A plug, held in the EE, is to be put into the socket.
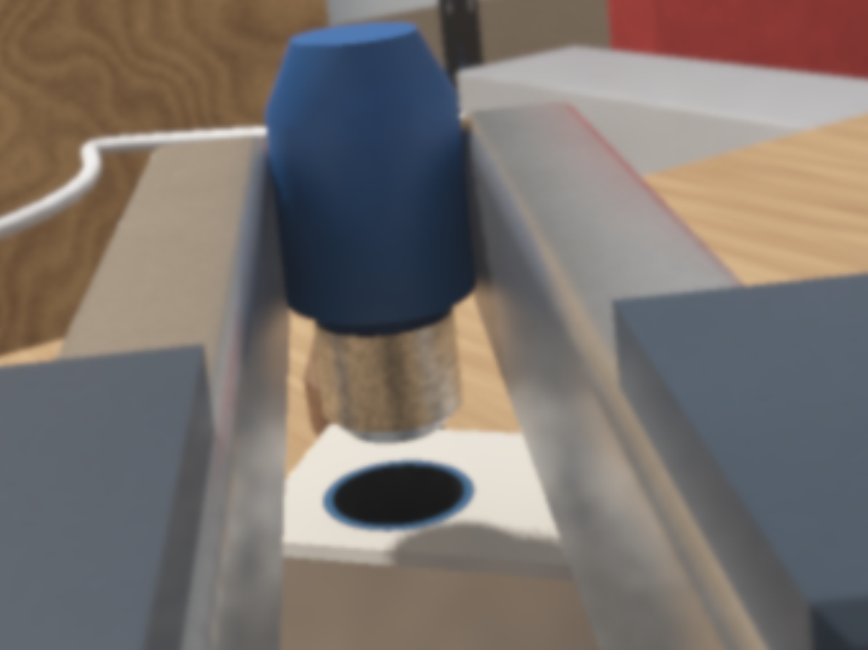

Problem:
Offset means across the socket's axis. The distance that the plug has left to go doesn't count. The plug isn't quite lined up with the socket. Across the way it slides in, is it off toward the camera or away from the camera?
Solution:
toward
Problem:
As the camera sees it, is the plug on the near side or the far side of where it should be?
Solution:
the near side
